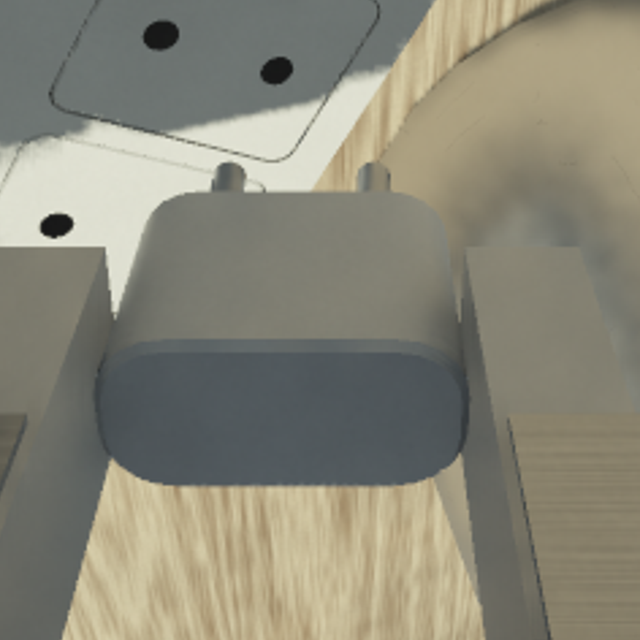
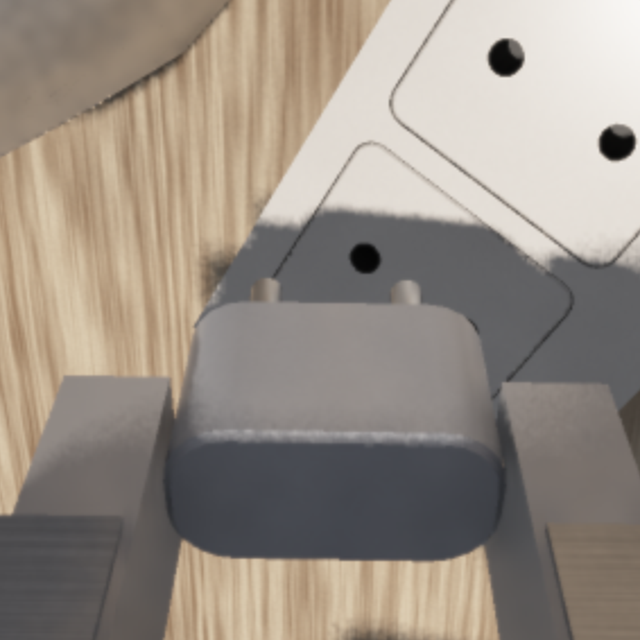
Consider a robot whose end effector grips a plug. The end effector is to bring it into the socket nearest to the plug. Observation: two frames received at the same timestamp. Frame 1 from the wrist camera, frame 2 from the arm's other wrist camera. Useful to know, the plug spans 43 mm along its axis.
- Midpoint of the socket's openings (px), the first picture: (221, 53)
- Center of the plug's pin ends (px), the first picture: (301, 173)
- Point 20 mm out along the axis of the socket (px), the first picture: (254, 141)
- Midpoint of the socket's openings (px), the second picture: (413, 295)
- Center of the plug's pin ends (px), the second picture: (336, 291)
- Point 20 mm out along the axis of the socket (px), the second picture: (377, 343)
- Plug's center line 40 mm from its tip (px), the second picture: (334, 488)
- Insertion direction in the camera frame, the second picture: [0.32, -0.44, 0.84]
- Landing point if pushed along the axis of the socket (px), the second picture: (378, 247)
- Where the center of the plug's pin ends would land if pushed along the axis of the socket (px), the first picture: (264, 84)
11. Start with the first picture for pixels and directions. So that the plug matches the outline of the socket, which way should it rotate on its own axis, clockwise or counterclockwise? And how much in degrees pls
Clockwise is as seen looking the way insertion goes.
Clockwise, 30°
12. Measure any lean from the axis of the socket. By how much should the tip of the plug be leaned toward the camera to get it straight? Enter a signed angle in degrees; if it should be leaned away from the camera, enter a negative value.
15°
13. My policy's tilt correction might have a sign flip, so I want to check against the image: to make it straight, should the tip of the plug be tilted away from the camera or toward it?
The tip should be tilted toward the camera.
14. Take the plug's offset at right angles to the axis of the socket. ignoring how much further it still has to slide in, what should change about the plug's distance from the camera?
make it closer
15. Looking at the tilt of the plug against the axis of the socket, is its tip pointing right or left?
Right
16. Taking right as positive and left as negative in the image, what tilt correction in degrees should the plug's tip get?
-15°
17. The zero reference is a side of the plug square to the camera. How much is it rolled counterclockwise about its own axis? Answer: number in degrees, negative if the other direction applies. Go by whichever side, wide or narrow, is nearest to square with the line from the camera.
5
